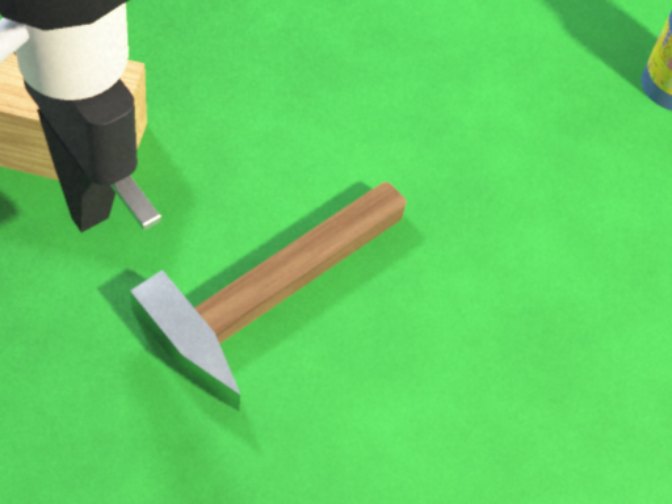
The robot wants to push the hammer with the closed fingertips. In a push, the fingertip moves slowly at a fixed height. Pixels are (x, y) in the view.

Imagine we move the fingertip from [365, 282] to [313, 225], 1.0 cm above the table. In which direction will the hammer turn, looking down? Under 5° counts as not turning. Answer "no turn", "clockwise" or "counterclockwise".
counterclockwise
